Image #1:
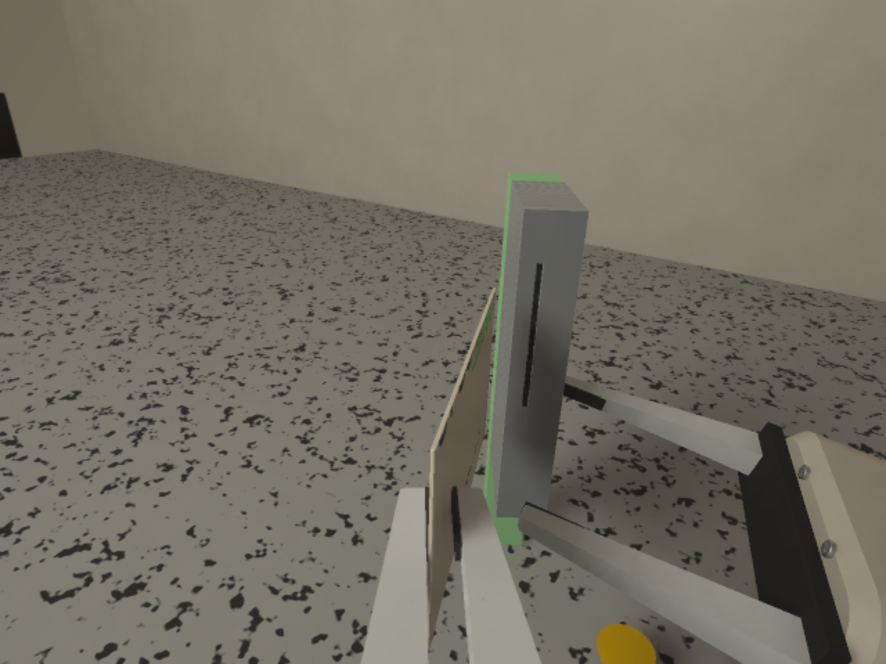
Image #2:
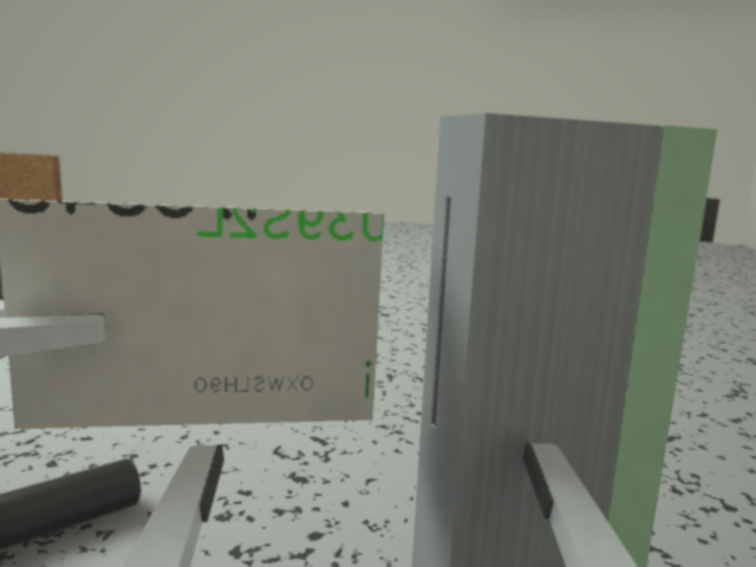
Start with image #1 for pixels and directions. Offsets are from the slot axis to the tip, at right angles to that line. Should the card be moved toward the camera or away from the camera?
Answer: toward the camera
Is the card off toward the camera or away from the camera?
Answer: away from the camera
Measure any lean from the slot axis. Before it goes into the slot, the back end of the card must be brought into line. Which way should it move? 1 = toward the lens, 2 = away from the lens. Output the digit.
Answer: 2
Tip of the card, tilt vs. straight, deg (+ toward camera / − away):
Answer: -3°
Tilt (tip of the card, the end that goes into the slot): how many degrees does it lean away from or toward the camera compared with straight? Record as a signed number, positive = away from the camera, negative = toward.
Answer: 3°
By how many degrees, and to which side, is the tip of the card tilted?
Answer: 10° to the right
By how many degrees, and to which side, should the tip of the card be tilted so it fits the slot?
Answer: 10° to the left
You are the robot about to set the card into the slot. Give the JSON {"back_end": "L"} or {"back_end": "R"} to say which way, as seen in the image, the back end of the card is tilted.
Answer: {"back_end": "L"}
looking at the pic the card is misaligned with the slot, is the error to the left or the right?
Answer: to the left
